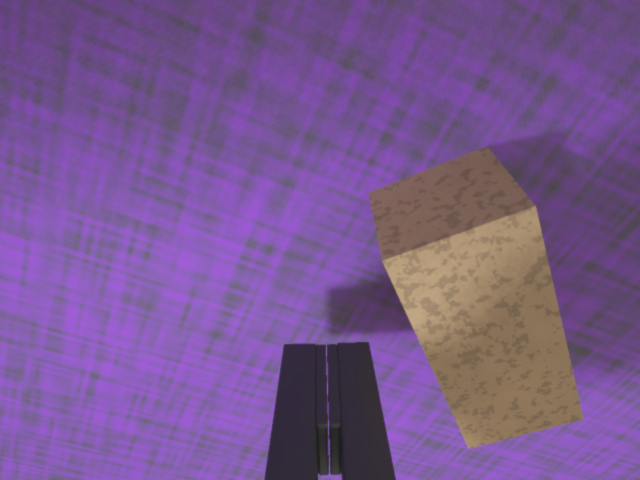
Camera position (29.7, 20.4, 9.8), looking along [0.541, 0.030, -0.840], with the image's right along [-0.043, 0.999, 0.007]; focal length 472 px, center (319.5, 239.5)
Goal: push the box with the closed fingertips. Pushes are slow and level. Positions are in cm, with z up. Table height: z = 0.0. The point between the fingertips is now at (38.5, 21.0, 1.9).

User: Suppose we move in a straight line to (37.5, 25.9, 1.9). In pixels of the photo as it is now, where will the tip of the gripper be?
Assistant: (541, 343)

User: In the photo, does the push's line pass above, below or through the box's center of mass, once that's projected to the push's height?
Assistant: Below it

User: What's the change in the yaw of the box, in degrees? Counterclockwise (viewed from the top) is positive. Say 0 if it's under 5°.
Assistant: 41
